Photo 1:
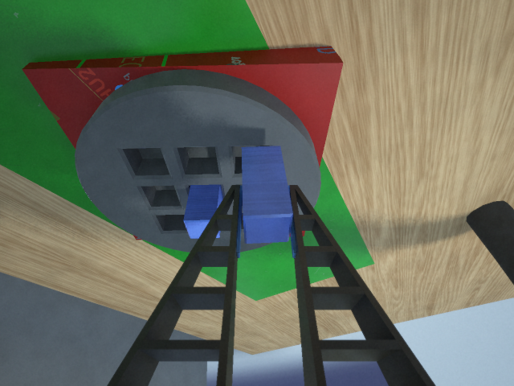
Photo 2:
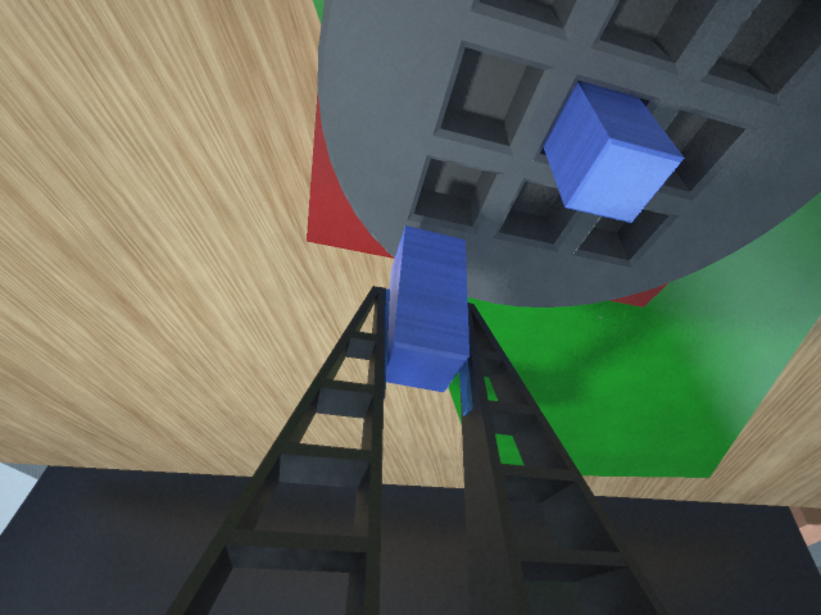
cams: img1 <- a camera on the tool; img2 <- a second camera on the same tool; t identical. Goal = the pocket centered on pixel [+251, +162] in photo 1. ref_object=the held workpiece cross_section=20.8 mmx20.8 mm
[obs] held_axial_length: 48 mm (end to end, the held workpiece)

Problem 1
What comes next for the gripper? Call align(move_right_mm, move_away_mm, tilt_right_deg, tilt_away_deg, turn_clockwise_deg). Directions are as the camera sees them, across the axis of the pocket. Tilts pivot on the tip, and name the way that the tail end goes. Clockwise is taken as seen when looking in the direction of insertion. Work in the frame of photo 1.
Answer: align(-5.8, 14.3, -2, 1, -1)
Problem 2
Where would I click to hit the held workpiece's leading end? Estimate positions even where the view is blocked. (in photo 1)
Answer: (260, 160)
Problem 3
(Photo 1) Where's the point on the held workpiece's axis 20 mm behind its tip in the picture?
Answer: (263, 185)
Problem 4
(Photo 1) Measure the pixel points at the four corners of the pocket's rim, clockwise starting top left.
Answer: (231, 148), (269, 147), (268, 174), (234, 175)
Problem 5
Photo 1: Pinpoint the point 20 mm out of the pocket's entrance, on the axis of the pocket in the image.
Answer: (251, 184)
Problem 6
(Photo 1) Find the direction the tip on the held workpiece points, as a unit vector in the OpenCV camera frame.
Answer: [-0.05, -0.73, 0.68]
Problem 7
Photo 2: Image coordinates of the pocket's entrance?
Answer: (453, 198)
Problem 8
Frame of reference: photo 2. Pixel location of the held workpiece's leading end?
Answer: (427, 252)
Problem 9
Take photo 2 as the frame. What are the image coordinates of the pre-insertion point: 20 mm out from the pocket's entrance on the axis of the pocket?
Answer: (456, 235)
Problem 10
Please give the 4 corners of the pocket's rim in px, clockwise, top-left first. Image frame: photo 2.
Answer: (431, 161), (497, 177), (473, 230), (413, 217)
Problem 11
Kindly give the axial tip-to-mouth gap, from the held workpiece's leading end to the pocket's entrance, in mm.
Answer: 14.7
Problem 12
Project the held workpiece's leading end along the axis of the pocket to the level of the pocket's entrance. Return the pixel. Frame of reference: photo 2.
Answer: (426, 226)
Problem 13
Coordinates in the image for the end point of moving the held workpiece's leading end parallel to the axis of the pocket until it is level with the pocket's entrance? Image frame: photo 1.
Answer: (260, 144)
